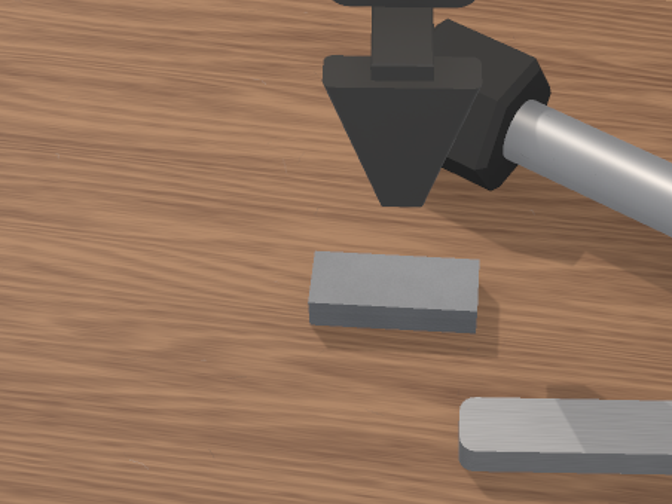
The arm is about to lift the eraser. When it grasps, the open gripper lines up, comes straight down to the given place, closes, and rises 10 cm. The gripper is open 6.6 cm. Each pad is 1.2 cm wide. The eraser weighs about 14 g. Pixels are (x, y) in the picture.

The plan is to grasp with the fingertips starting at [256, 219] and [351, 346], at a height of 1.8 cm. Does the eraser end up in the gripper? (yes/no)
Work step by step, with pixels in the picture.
Way in: clear.
Between the pads: nothing. They close 0.5 cm short of it.
Answer: no
